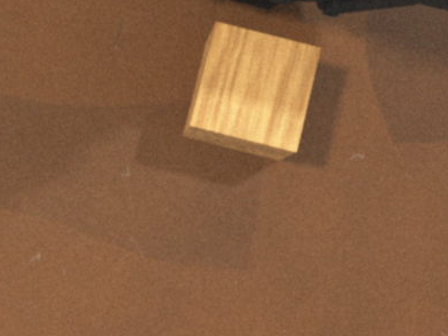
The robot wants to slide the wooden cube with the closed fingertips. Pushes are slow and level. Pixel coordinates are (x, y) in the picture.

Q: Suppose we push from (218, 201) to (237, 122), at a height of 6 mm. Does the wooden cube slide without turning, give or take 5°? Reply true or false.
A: true
